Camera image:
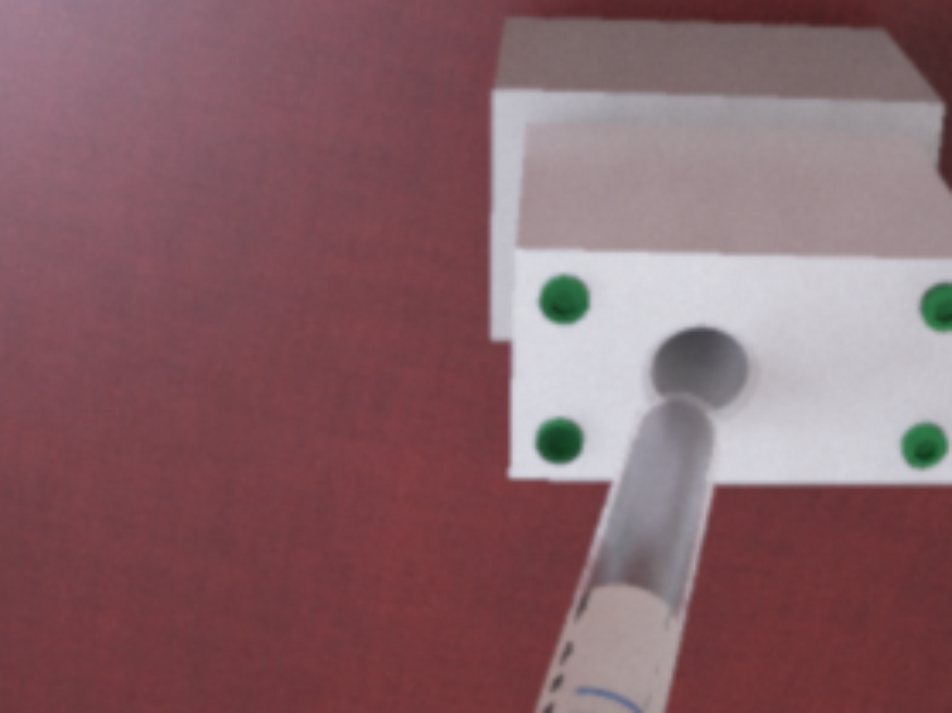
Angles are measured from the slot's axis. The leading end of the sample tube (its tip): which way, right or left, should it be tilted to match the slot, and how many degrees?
Left, 11°

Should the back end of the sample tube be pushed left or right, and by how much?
Right, 11°

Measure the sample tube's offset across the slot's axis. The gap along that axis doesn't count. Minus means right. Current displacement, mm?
3.3 mm

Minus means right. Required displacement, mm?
-3.3 mm

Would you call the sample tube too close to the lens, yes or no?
No
